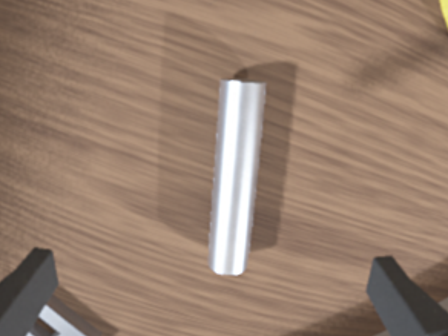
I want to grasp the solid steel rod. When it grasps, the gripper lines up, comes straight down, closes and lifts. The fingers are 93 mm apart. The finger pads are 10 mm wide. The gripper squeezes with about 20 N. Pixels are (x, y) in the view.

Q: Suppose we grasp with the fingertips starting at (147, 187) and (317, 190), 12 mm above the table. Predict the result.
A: It's held firmly, and lifts cleanly.
